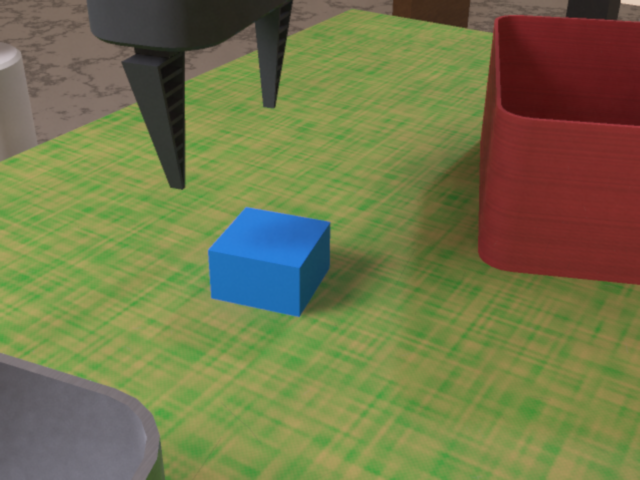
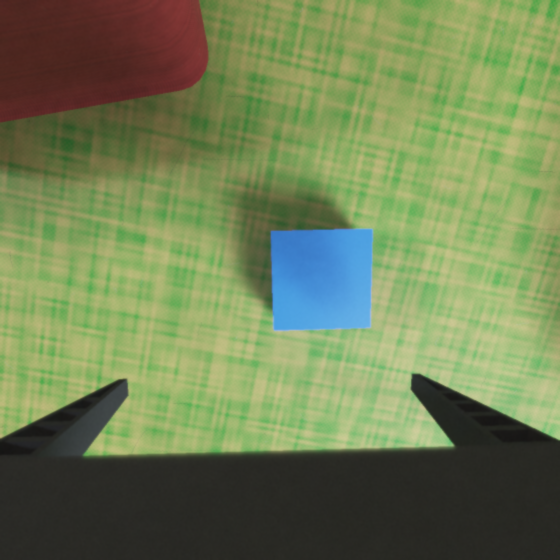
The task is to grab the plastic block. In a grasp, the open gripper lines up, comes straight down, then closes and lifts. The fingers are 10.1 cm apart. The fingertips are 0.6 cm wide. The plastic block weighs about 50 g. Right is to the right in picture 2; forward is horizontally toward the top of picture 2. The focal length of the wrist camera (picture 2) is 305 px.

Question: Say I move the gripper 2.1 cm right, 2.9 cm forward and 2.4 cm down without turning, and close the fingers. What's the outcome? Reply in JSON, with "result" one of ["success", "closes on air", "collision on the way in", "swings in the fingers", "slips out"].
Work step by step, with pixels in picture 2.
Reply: Open fingertips: (201, 291) and (438, 289)
Their height above the table: 3.7 cm
Way in: clear.
Between the pads: nothing. They close 0.9 cm short of it.
Answer: {"result": "closes on air"}

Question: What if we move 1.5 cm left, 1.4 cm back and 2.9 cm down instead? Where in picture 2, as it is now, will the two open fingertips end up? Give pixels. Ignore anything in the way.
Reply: (126, 384) and (348, 380)

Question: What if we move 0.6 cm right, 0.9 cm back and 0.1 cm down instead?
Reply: (147, 407) and (423, 401)

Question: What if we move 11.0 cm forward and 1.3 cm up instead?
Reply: (71, 9) and (461, 16)
